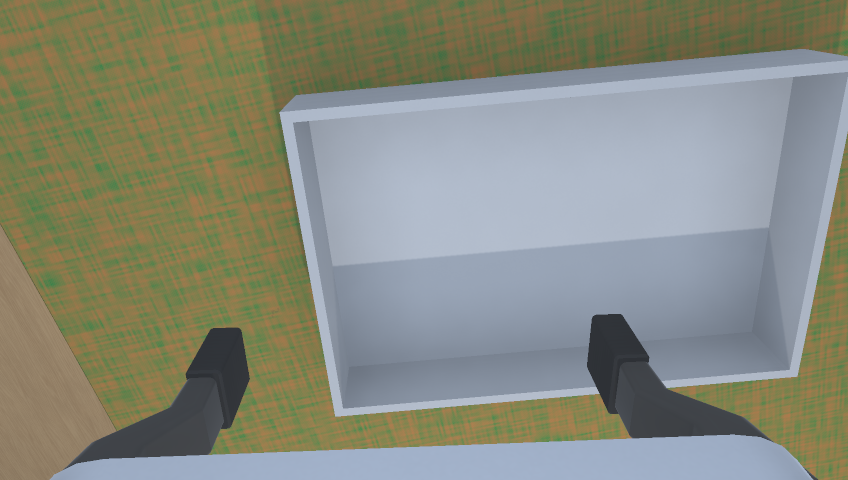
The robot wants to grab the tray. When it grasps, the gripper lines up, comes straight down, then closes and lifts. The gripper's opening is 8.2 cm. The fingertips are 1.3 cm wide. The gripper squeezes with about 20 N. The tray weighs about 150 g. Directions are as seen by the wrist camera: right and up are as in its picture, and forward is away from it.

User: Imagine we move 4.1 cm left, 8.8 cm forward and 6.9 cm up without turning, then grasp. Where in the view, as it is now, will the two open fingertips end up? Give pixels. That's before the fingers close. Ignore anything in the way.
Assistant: (209, 133) and (421, 126)

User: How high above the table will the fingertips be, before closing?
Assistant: 1.3 cm

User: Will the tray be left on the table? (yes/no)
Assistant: no

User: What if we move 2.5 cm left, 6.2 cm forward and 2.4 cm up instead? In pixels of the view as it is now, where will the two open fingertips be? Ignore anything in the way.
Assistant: (228, 250) and (466, 242)

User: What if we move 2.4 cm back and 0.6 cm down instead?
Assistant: (209, 406) and (622, 391)
